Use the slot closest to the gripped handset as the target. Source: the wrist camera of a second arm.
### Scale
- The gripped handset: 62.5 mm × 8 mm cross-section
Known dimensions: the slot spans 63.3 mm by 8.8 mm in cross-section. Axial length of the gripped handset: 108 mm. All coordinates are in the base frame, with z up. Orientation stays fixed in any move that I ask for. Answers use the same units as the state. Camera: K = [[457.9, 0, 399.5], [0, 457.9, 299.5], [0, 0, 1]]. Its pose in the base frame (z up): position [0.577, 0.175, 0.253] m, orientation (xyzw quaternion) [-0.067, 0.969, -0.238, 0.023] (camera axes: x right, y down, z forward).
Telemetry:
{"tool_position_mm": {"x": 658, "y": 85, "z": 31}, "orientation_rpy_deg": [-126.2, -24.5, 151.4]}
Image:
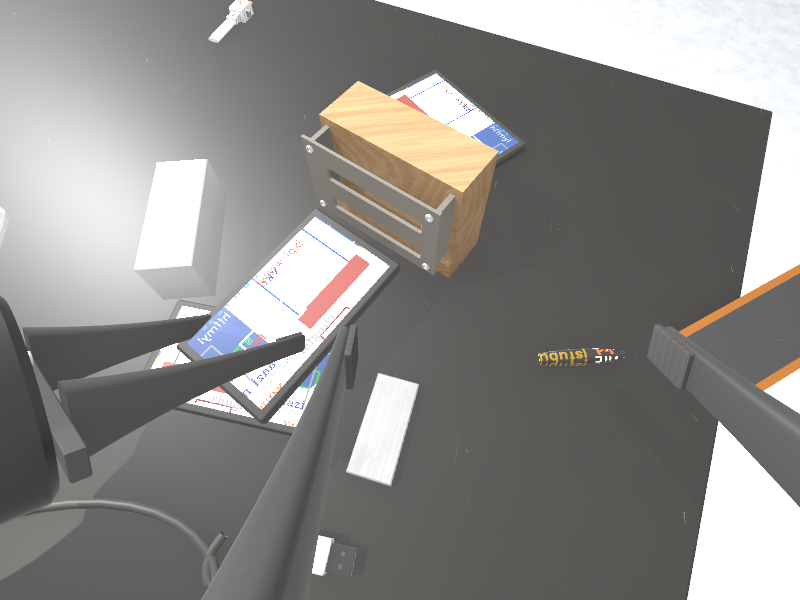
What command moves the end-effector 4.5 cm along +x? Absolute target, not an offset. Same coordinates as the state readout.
{"x": 703, "y": 85, "z": 31}
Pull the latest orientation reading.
[-126.2, -24.5, 151.4]
